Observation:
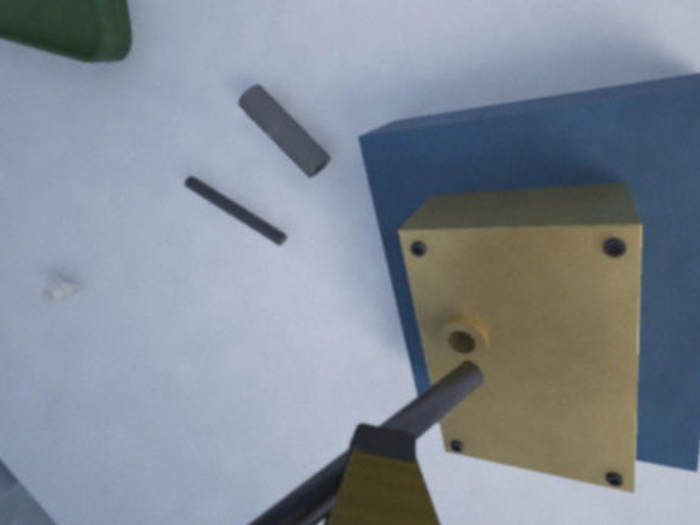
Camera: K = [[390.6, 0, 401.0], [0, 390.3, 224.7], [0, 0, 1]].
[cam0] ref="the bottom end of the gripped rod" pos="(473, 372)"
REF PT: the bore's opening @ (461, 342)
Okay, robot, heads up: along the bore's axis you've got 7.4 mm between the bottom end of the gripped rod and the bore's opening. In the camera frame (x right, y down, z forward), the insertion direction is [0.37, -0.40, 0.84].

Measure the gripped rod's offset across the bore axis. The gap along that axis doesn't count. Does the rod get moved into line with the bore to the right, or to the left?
left
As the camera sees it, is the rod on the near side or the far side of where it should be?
the far side
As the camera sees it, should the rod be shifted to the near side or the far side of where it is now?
the near side
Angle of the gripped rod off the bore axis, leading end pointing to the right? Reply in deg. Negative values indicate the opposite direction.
26
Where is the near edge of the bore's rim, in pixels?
(464, 332)
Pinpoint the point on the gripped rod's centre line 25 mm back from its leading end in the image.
(407, 425)
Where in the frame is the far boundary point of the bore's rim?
(458, 352)
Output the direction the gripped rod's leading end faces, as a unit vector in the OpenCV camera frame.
[0.74, -0.27, 0.61]
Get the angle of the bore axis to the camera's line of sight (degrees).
43
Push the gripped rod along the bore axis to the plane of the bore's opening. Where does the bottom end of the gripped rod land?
(478, 354)
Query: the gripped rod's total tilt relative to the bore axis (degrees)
26
